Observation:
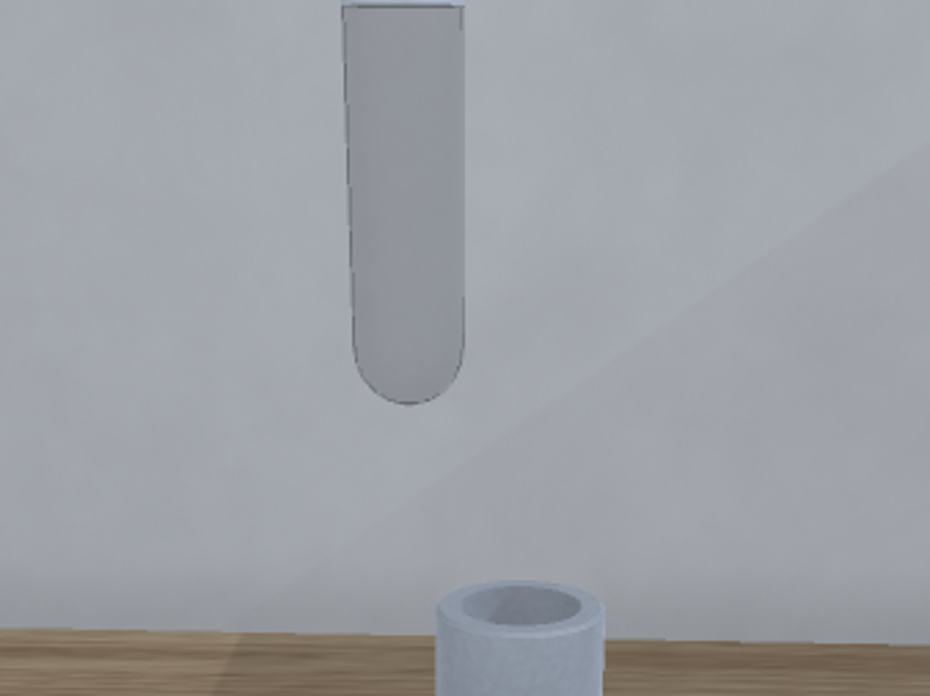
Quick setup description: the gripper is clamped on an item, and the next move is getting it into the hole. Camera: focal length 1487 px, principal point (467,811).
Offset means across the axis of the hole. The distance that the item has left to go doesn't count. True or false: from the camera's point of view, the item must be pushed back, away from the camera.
True
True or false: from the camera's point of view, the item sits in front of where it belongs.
True
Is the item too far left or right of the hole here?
left
